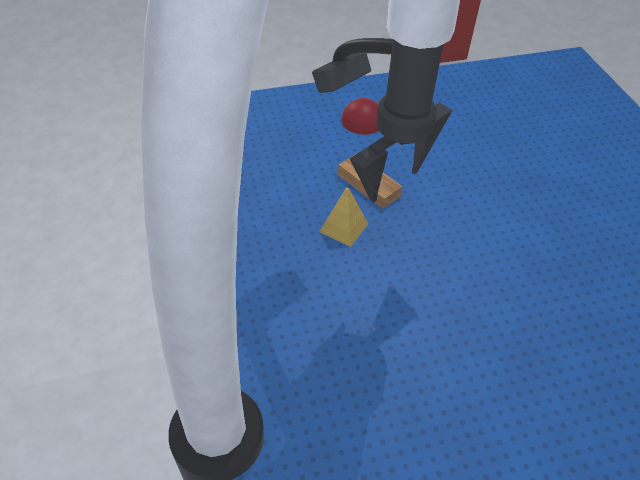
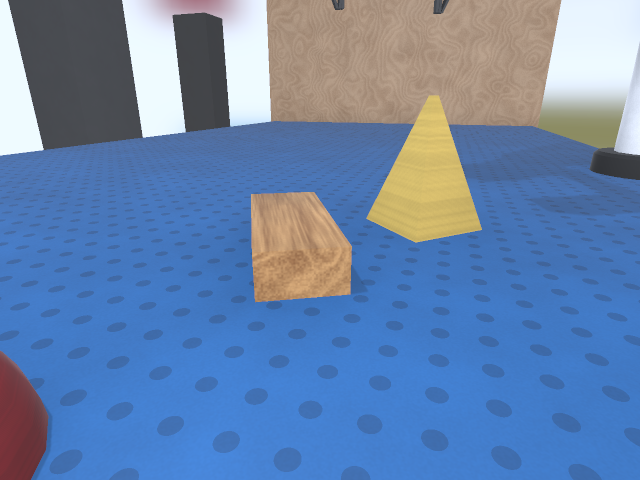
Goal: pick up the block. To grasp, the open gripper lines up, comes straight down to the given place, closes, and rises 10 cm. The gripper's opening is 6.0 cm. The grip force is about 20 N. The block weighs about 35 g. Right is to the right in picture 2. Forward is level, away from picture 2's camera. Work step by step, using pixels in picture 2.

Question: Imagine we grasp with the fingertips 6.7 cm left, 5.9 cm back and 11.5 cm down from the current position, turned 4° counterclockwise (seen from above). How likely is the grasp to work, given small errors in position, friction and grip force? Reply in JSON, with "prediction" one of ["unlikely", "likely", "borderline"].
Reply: Open fingertips: (227, 217) and (329, 210)
Their height above the table: 0.5 cm
Way in: clear.
Between the pads: nothing. They close 0.6 cm to the side of it.
Answer: {"prediction": "unlikely"}
